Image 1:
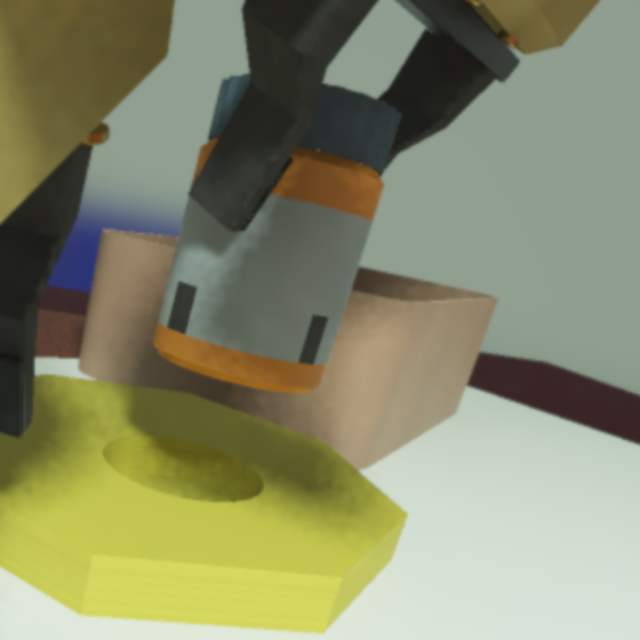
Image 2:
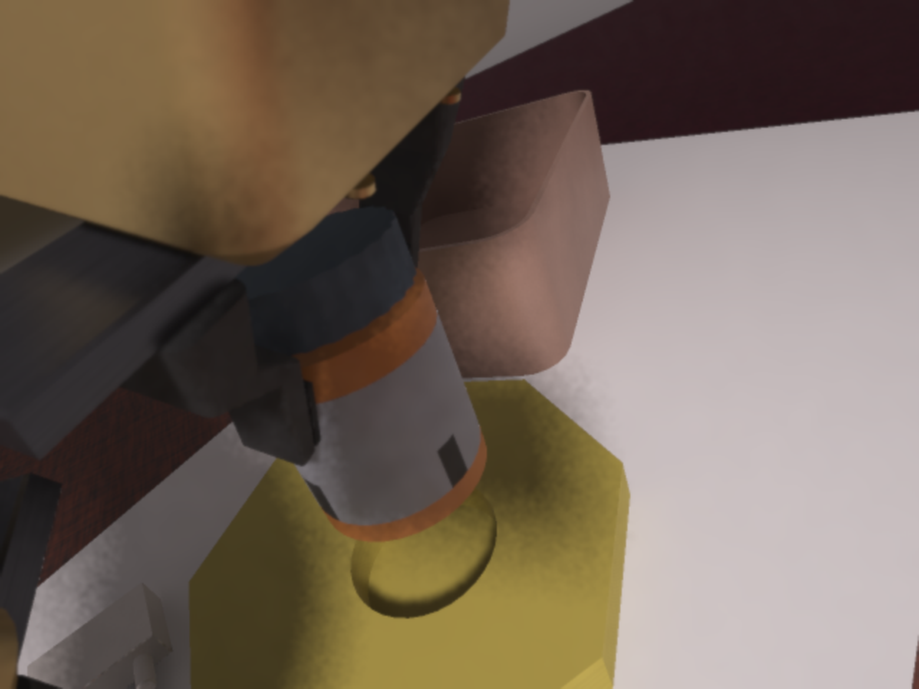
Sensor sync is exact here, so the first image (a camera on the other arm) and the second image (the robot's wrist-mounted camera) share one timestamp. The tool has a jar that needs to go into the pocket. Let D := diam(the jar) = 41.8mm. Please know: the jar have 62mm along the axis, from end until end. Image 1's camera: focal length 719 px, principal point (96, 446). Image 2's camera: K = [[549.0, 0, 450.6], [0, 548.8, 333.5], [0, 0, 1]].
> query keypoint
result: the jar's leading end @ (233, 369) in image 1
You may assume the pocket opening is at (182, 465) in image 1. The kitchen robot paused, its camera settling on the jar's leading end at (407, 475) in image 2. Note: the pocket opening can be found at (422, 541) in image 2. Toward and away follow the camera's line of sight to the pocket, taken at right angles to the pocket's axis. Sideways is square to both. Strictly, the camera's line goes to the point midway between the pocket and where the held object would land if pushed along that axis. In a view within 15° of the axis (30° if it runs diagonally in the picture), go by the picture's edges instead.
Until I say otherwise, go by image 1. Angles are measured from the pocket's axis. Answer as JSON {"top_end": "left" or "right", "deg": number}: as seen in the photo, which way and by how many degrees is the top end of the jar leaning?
{"top_end": "right", "deg": 1.6}
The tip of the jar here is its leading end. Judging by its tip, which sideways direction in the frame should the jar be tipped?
Right
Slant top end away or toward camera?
toward
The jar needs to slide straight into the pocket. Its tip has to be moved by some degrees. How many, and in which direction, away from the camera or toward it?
2.9 degrees, away from the camera.
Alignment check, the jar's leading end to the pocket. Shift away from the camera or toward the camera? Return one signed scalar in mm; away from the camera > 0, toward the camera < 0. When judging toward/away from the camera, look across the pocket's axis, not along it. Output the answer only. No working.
4
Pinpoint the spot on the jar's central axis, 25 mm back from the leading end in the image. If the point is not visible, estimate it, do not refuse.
(262, 267)
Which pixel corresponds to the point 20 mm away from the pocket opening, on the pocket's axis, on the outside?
(199, 394)
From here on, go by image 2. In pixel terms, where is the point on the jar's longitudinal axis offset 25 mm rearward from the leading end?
(369, 396)
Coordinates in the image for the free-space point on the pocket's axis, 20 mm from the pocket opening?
(395, 495)
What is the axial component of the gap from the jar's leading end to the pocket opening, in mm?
29
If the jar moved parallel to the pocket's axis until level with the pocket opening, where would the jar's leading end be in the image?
(445, 545)
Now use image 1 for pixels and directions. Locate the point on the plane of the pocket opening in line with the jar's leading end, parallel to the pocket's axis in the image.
(206, 476)
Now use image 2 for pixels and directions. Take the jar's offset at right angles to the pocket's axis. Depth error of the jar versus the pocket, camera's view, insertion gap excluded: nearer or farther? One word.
nearer
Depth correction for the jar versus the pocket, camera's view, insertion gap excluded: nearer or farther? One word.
farther
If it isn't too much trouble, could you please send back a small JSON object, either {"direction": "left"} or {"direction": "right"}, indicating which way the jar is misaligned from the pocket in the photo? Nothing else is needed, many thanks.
{"direction": "right"}
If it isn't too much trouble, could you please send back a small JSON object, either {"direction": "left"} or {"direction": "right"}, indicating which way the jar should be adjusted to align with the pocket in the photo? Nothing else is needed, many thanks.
{"direction": "left"}
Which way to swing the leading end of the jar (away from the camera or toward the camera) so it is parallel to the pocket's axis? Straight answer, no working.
away
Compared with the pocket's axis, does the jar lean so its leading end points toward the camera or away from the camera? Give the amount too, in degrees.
2.1° toward
